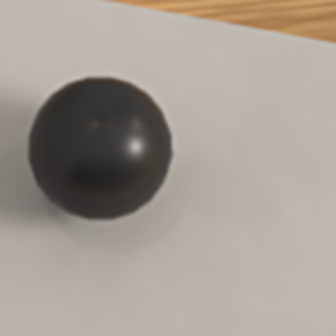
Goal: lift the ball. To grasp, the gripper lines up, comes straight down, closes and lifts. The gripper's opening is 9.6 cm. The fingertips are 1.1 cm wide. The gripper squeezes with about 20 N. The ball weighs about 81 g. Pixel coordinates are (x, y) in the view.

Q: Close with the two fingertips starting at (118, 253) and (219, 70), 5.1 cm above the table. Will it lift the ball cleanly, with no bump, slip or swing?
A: No.
